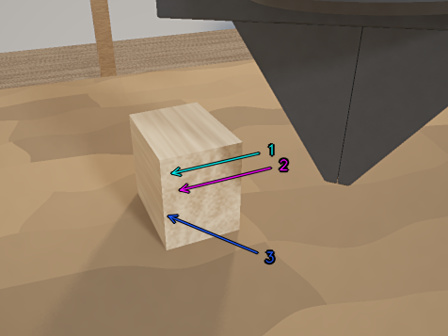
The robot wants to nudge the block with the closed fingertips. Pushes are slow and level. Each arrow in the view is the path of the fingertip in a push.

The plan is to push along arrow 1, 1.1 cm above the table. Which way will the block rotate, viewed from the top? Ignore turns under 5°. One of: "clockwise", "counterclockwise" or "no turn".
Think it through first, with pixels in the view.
The push goes from (258, 153) to (172, 173).
In the view, it goes mostly left.
The center of mass is at (182, 170). Projected to the push's height, it's at (183, 190).
The push's line passes above the center of mass.
Pushing left, above the center of mass, turns it counterclockwise.
Answer: counterclockwise
